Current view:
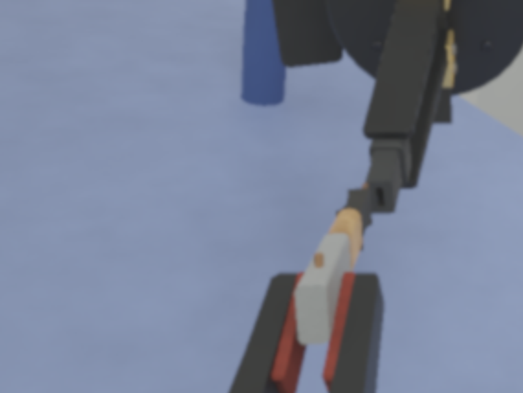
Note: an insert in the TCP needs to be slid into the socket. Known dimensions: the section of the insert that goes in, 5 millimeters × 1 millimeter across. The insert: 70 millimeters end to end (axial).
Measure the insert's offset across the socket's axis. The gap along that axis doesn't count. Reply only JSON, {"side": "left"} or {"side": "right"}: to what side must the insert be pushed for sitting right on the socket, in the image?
{"side": "right"}

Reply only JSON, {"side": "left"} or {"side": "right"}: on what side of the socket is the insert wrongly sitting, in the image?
{"side": "left"}

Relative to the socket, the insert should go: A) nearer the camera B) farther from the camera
B

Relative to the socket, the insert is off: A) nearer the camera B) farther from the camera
A

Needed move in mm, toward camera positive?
-8.1 mm

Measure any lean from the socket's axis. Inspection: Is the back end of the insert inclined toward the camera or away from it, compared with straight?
The back end is inclined 20.3° toward the camera.

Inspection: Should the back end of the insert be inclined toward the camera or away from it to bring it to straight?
The back end should be inclined 20.3° away from the camera.
